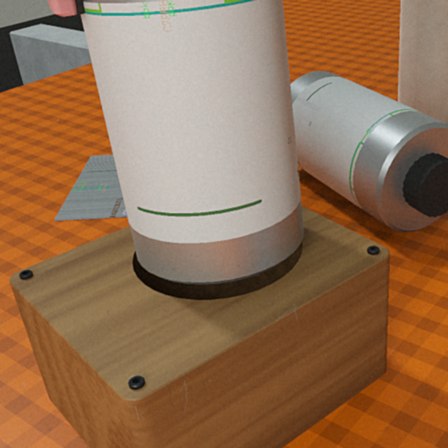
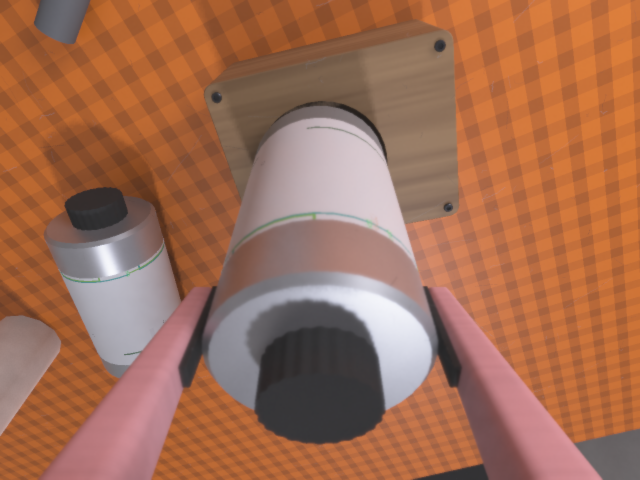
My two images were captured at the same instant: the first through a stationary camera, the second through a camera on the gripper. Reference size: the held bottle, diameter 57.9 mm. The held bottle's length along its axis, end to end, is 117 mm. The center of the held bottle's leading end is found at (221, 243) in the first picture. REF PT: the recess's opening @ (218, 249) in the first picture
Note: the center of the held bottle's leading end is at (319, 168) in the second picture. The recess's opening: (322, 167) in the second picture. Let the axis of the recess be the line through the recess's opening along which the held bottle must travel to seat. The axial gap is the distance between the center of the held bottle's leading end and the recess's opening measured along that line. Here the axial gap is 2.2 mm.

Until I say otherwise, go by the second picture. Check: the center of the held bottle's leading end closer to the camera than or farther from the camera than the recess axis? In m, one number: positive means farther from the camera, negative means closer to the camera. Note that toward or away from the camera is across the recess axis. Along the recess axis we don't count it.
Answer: -0.0005
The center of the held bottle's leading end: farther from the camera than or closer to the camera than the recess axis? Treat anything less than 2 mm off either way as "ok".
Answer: ok
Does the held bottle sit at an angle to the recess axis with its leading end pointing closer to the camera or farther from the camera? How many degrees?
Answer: 4° closer
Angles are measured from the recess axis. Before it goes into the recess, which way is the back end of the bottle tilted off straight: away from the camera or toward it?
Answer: The back end is tilted 4° away from the camera.
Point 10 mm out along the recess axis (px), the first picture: (215, 225)
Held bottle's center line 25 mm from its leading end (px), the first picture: (211, 177)
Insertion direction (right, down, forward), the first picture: [0.04, 0.84, 0.54]
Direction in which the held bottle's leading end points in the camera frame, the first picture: [0.08, 0.87, 0.48]
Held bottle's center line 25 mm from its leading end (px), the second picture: (319, 196)
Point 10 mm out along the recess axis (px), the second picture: (322, 176)
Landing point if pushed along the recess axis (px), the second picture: (319, 166)
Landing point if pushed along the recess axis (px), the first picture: (222, 249)
